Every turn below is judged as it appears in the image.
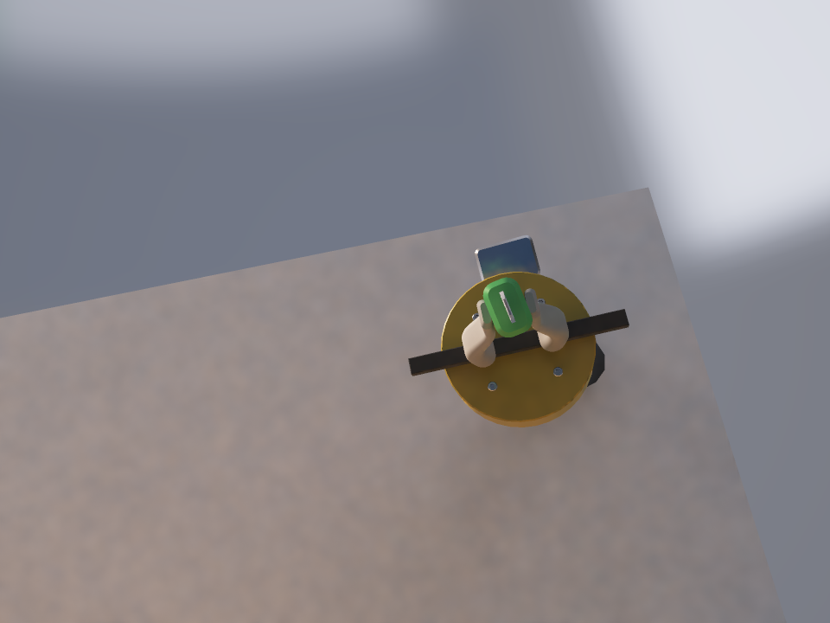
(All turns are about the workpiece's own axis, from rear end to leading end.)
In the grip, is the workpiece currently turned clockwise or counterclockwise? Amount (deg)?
9° counterclockwise
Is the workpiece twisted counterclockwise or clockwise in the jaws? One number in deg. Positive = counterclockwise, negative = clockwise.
9
